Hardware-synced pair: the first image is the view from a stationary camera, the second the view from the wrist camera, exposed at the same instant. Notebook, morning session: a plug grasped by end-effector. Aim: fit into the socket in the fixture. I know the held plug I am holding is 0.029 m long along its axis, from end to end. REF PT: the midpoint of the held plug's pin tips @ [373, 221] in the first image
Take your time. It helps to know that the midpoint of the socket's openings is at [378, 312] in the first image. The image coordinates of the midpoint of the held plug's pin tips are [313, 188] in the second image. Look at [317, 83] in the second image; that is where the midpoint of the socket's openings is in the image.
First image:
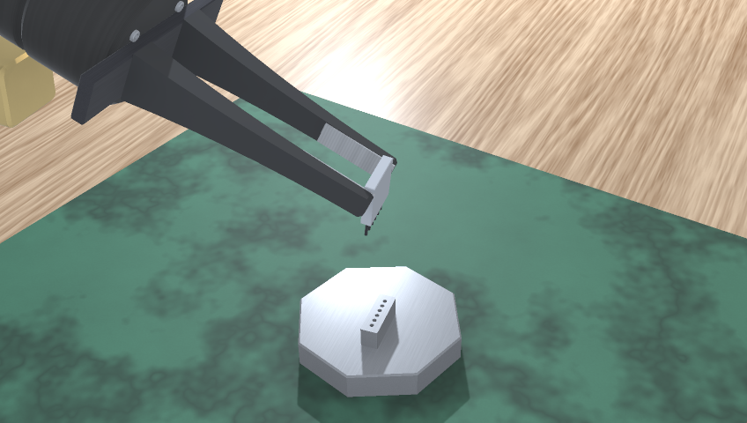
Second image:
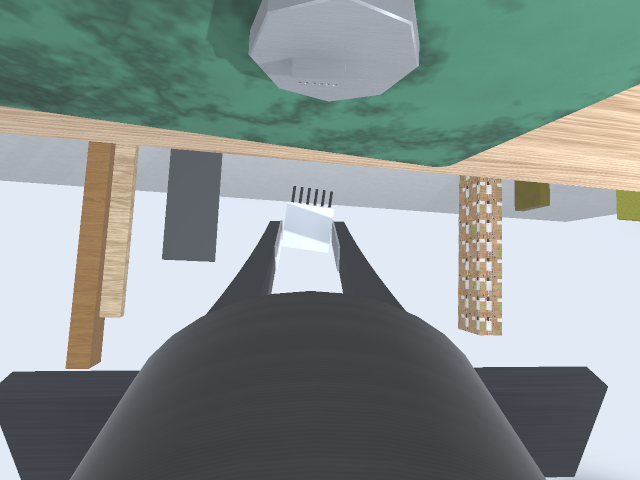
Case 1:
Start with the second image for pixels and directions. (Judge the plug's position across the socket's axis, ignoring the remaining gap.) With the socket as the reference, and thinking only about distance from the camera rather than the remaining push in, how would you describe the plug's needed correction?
Further from the camera

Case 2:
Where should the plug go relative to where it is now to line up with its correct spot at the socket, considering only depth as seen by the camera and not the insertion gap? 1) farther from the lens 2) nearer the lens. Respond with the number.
1

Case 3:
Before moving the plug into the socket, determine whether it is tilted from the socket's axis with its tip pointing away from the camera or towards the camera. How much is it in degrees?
towards, 8°

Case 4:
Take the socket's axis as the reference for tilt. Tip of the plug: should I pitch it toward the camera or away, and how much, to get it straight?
Away, 8°

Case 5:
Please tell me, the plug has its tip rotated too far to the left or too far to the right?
Too far to the right.

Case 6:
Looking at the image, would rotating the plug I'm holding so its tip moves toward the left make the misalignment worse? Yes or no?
No
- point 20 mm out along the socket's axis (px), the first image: [377, 280]
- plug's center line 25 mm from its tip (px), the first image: [378, 178]
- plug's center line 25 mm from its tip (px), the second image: [305, 241]
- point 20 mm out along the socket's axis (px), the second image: [315, 123]
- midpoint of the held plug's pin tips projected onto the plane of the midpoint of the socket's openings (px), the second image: [318, 81]
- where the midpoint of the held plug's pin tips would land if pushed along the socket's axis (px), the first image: [375, 311]

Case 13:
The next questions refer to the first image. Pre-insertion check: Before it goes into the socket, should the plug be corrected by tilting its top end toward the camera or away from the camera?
Its top end should be tilted 8° away from the camera.

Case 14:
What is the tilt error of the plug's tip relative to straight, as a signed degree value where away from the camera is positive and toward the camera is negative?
+8°

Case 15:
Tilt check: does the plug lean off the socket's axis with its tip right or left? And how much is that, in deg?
left, 6°

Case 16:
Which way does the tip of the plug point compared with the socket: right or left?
Left
